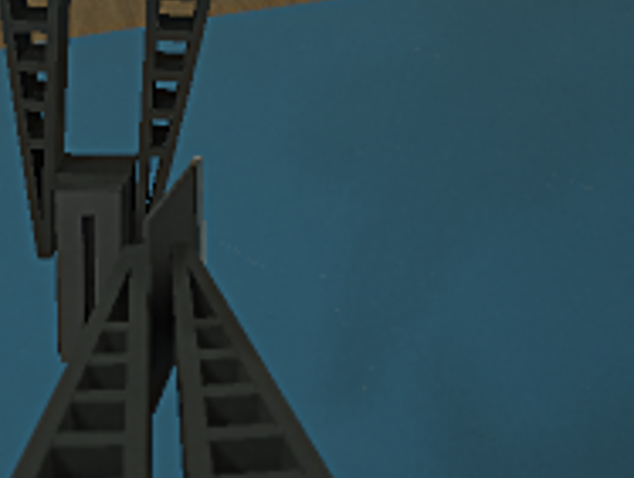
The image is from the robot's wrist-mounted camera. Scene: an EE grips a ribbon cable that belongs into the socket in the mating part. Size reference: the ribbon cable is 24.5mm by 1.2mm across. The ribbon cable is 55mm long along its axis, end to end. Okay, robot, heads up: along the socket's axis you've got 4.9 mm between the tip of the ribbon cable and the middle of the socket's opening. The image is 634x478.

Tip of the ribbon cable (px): [201, 224]
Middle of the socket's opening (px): [89, 281]
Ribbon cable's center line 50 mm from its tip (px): [155, 308]
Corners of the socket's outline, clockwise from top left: [83, 217], [93, 217], [95, 341], [85, 341]
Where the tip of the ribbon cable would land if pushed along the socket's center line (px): [200, 215]
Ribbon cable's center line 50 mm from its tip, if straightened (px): [201, 350]
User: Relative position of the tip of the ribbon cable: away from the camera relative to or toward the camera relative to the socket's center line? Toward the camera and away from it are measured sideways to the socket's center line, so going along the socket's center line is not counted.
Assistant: Toward
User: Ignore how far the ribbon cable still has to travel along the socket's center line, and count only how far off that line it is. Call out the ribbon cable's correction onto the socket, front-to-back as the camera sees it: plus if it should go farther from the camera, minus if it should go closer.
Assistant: +16.3 mm
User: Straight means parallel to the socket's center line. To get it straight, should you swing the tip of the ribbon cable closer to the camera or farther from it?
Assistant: closer
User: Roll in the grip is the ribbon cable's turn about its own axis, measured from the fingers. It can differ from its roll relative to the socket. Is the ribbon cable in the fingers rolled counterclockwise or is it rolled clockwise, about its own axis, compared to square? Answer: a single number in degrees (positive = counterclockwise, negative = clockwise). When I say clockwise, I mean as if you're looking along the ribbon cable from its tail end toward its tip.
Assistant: -1
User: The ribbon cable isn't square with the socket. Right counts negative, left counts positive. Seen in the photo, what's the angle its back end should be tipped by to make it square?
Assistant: -8°
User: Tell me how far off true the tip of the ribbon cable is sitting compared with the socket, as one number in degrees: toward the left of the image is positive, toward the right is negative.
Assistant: -8°
